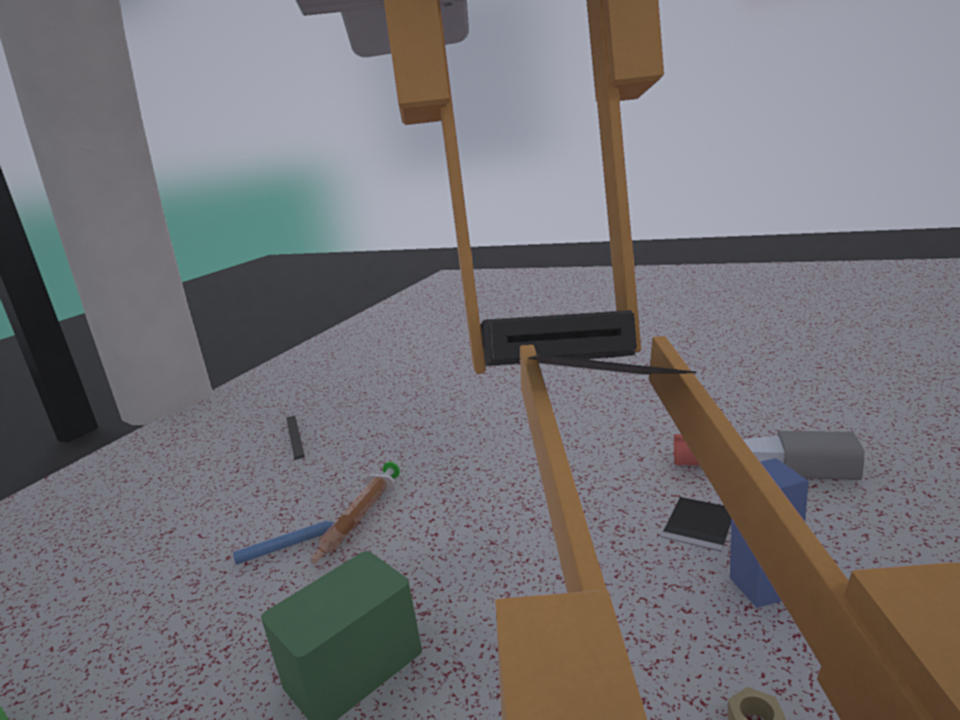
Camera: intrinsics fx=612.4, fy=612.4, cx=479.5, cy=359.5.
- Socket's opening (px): [564, 335]
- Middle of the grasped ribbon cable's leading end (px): [579, 366]
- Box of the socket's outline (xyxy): [507, 328, 621, 343]
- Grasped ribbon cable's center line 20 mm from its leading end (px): [597, 365]
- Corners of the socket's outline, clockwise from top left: [507, 336], [621, 328], [621, 335], [507, 343]
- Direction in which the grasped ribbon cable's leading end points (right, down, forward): [-0.02, 0.03, 1.00]
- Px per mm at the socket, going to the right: 3.8
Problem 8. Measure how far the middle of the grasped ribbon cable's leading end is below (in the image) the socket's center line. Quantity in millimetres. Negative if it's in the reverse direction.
8
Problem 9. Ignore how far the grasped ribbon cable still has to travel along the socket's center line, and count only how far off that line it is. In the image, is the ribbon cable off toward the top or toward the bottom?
Bottom
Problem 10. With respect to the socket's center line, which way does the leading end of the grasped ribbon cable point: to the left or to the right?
Right
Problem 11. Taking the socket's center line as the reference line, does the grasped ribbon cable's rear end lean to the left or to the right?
Left
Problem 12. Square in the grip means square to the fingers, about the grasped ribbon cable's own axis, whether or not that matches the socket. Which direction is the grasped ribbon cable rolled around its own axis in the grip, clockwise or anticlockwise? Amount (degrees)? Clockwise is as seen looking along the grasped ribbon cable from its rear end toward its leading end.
10° clockwise
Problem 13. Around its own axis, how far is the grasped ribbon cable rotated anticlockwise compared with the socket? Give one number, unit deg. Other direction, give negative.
-10
